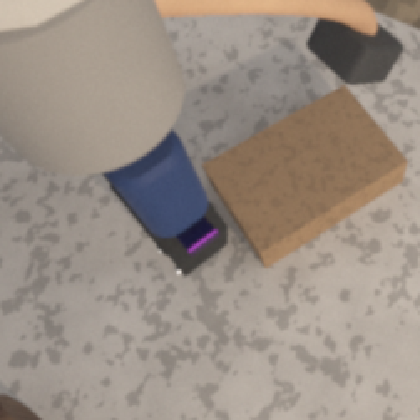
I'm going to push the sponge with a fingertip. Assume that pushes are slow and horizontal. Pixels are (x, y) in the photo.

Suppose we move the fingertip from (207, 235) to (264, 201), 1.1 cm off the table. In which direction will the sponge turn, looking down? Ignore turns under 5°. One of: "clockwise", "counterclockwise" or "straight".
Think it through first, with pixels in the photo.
In the photo, it goes mostly right.
The center of mass is at (306, 173).
The push's line passes through the center of mass.
Pushing right, through the center of mass, slides it with almost no turn.
Answer: straight
